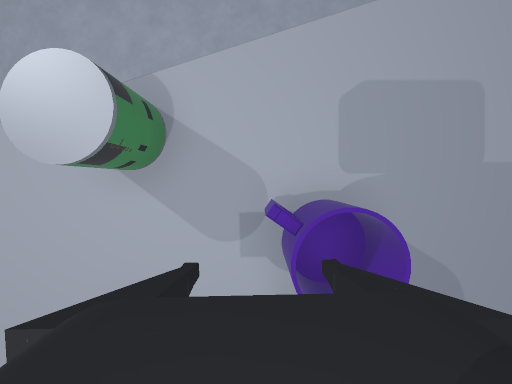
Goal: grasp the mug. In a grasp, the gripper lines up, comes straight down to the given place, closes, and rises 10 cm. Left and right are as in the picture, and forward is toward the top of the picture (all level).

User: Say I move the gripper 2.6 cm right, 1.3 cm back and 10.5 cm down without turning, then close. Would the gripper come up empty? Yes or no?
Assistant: No

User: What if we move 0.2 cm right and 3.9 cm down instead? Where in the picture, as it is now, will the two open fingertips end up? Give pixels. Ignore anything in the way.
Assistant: (212, 252) and (312, 250)

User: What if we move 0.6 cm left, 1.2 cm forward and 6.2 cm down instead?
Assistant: (207, 230) and (296, 228)
